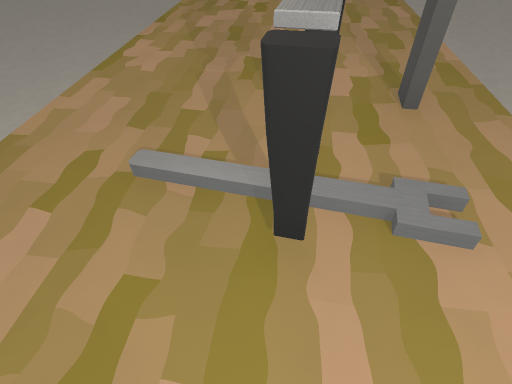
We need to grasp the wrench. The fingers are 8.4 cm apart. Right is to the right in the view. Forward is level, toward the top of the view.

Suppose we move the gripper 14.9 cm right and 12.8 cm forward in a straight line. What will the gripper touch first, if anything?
The wrench
